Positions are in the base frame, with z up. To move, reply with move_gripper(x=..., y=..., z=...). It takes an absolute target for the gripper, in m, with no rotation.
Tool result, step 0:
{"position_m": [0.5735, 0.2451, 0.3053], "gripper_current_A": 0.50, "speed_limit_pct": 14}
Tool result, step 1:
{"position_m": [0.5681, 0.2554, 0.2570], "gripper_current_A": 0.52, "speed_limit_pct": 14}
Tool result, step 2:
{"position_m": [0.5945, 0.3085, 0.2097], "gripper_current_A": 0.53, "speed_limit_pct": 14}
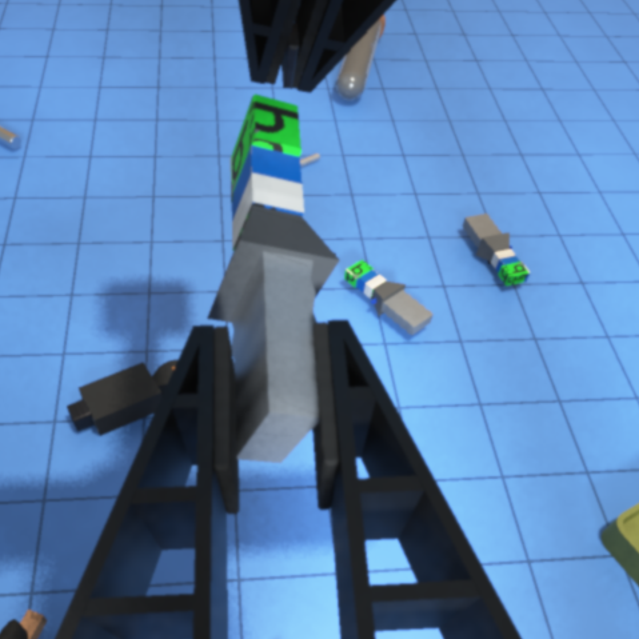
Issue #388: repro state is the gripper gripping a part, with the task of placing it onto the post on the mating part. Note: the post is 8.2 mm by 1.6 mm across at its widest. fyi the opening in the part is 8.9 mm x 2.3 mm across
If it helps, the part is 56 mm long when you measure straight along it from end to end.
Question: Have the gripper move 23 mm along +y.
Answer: move_gripper(x=0.5945, y=0.3315, z=0.2097)

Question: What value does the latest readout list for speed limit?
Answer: 14%

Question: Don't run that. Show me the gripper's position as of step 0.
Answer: [0.5735, 0.2451, 0.3053]
